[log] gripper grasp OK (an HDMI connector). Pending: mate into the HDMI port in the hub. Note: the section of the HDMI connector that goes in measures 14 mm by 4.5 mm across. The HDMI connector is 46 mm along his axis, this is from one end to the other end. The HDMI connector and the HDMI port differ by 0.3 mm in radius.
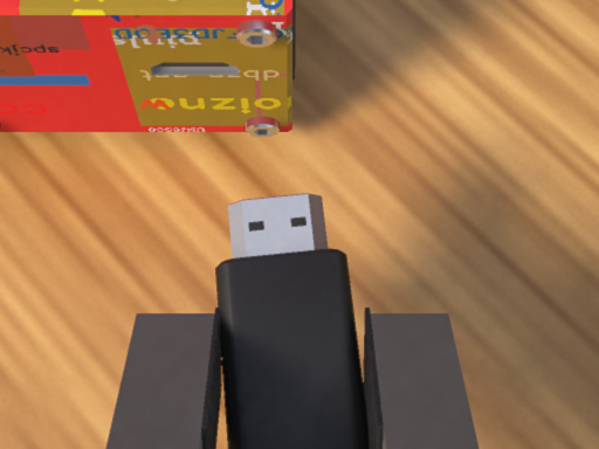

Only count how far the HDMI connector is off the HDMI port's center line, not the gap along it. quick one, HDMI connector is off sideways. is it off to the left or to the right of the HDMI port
to the right

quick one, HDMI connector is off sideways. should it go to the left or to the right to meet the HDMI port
to the left

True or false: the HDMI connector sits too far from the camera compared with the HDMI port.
False

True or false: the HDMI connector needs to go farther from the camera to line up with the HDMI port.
True

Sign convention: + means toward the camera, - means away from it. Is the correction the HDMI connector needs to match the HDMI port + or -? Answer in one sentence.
The correction is -.

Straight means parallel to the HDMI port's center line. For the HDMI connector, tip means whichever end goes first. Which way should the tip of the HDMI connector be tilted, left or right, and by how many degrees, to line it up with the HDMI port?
Right, 6 degrees
